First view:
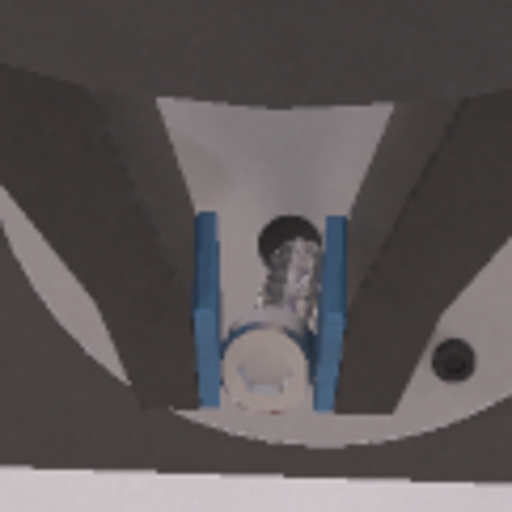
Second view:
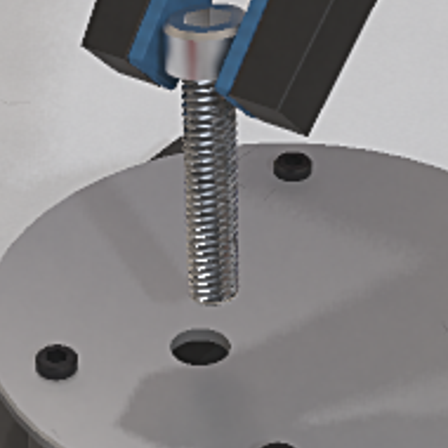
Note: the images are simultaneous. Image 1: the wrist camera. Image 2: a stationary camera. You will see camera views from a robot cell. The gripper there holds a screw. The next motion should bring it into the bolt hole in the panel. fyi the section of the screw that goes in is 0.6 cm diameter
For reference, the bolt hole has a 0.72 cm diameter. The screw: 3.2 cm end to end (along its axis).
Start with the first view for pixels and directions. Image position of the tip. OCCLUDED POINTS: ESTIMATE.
(299, 265)

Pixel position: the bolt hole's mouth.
(289, 246)

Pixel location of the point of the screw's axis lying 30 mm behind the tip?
(266, 364)

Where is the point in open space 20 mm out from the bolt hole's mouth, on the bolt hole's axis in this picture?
(289, 318)

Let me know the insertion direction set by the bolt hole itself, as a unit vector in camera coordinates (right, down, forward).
[0.01, -0.57, 0.82]

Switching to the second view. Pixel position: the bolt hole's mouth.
(200, 346)

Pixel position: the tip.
(213, 294)

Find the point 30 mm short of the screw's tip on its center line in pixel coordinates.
(207, 33)

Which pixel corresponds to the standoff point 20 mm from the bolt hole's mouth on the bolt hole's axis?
(205, 198)

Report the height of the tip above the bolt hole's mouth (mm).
7 mm

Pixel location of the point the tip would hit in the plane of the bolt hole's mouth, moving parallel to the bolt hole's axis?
(211, 346)

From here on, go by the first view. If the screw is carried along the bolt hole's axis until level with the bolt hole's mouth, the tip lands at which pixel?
(299, 240)

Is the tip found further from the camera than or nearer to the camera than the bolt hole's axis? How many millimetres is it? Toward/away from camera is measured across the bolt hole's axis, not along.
Nearer, 1 mm

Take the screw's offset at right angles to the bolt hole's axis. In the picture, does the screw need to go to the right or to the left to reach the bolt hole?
It needs to go to the left.

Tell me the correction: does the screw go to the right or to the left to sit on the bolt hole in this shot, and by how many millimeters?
To the left, 1 millimeter

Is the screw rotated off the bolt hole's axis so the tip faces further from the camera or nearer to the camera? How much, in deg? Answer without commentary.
Further, 4°

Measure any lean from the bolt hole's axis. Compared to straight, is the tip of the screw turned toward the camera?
No

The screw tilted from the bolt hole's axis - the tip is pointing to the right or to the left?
Right
